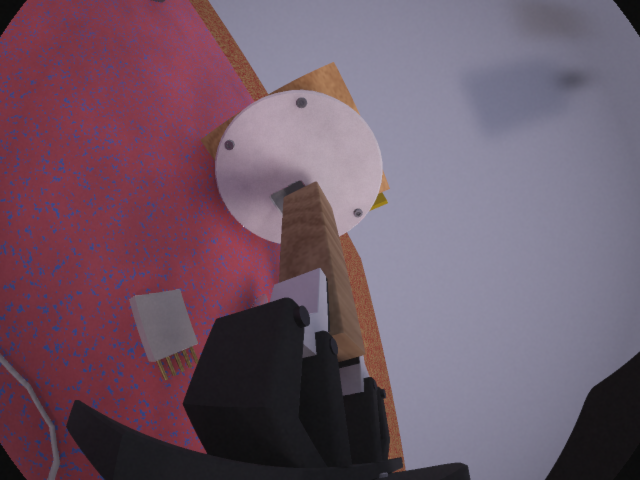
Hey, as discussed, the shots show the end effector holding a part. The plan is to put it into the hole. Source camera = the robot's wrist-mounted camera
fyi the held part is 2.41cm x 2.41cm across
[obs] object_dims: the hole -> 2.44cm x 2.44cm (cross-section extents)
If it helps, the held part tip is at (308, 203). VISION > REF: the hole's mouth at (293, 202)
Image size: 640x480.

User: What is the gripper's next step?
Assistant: Swing the part's tail end 3° left and 3° toward the camera, pivoting on its leading end. Shift the part 10 mm left and 5 mm away from the camera. Then guide it straight in.
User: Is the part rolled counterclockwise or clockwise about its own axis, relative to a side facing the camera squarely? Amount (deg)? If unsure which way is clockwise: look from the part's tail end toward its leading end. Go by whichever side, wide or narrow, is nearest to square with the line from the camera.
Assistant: 23° counterclockwise
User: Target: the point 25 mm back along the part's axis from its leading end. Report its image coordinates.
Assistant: (310, 226)
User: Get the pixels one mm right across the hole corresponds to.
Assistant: 1.4
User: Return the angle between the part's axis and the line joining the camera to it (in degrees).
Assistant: 31
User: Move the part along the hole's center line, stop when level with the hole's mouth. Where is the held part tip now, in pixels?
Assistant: (308, 196)
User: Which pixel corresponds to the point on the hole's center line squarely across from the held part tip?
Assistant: (292, 209)
